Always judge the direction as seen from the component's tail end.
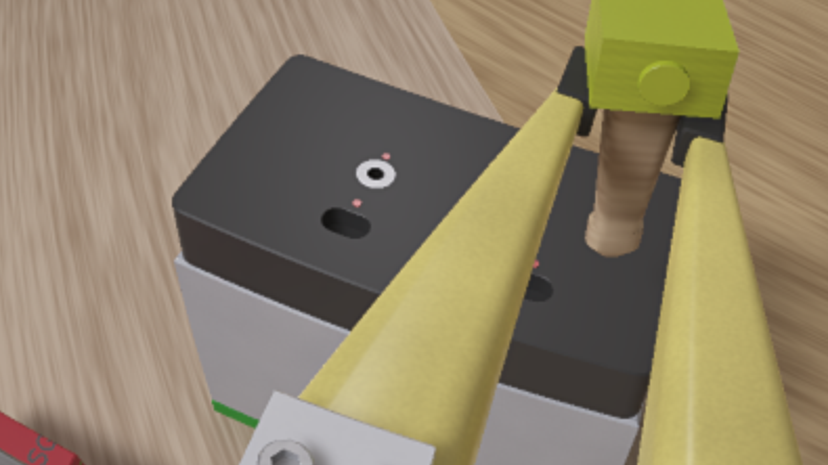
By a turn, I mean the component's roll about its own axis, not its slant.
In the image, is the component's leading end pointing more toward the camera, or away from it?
away
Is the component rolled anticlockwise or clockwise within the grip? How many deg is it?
14 deg anticlockwise
